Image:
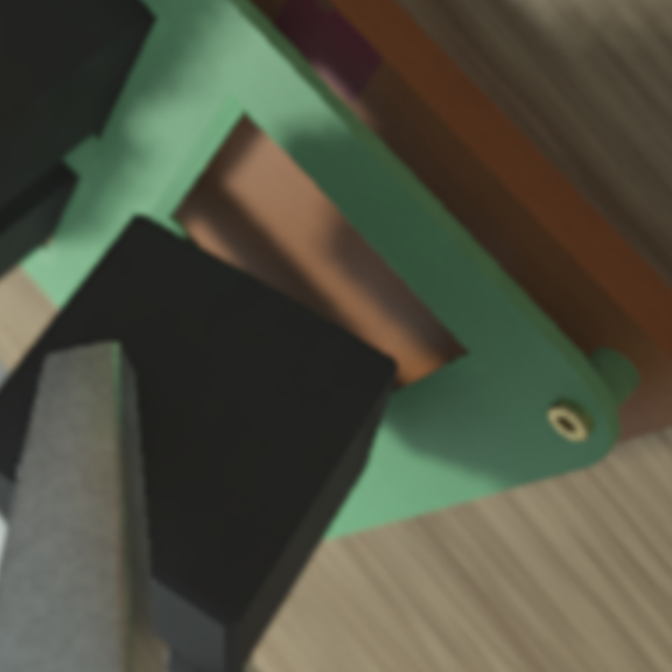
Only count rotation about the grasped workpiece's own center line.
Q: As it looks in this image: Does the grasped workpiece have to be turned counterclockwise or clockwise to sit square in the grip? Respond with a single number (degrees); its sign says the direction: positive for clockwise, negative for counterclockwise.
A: -20.6
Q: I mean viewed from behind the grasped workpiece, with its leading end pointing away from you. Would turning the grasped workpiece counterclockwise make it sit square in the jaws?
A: Yes
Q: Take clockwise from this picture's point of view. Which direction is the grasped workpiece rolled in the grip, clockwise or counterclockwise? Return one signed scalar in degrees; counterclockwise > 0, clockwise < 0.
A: -20.6
